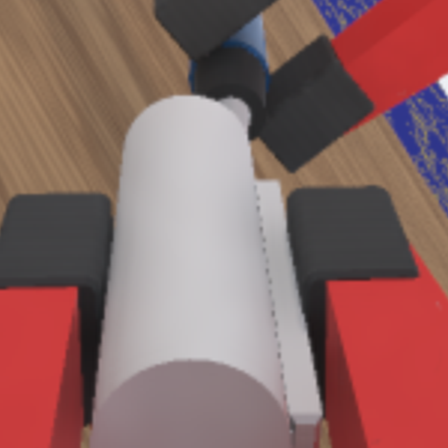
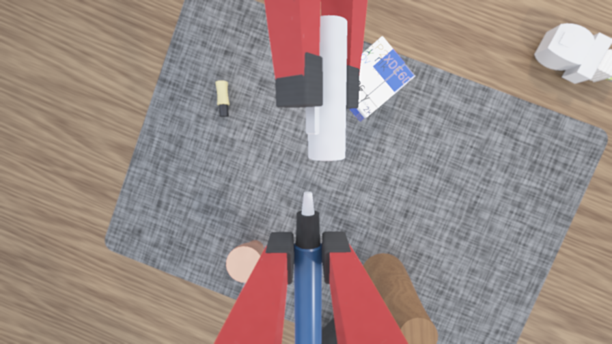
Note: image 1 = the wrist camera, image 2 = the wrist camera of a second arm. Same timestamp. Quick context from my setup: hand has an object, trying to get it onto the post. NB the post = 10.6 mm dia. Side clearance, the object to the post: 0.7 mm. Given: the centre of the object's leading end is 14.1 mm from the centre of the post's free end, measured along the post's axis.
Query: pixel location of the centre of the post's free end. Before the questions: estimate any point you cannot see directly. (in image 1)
x=232, y=143
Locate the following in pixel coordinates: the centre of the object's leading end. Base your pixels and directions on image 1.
x=186, y=153
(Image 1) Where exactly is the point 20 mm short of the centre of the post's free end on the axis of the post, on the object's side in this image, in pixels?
x=235, y=220
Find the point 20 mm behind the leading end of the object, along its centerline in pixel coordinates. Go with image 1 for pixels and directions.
x=188, y=241
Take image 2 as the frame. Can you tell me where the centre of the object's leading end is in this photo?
x=326, y=158
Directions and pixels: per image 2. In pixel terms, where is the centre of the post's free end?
x=307, y=192
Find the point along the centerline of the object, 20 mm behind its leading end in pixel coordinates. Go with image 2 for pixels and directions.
x=326, y=106
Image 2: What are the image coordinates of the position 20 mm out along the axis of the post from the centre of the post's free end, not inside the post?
x=307, y=143
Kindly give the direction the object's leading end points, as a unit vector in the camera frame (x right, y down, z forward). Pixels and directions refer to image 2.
[0.02, 0.98, 0.20]
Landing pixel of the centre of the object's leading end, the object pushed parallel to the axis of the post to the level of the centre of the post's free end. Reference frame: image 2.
x=326, y=192
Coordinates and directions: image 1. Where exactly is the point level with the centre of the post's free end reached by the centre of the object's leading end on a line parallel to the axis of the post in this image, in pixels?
x=189, y=105
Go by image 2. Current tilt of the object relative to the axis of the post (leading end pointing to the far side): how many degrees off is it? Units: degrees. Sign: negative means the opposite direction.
1.4
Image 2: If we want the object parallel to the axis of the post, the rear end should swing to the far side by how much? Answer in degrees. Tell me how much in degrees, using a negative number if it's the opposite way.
1.4
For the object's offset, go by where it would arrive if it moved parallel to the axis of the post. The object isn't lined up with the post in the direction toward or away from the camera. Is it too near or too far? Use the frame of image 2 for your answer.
Too far
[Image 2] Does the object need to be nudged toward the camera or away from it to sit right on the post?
Toward it
